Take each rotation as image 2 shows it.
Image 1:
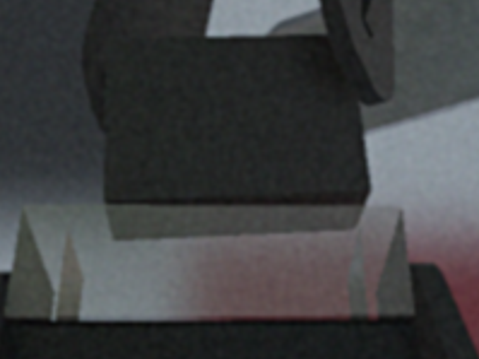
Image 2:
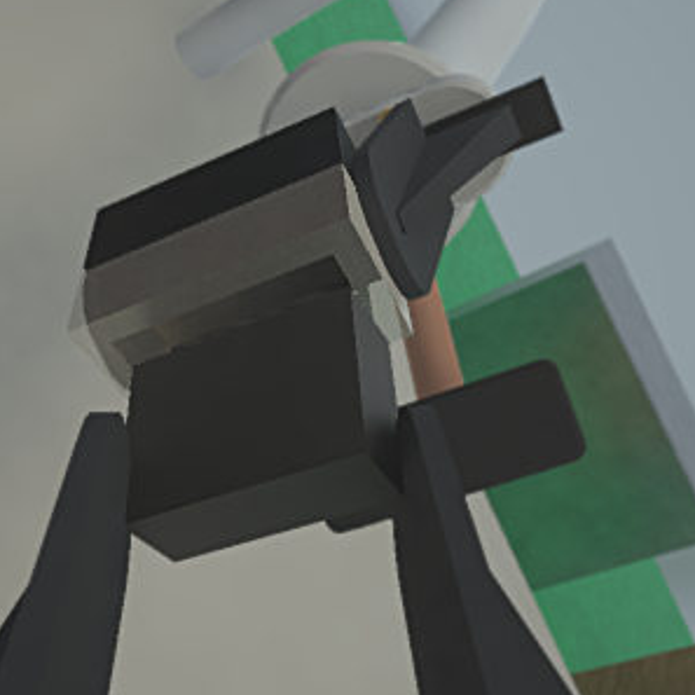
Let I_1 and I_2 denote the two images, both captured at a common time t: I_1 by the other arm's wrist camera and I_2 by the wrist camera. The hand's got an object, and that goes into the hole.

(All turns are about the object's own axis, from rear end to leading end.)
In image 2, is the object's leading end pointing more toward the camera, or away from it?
away
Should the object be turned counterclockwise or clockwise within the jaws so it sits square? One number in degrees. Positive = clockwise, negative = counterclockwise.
28.6
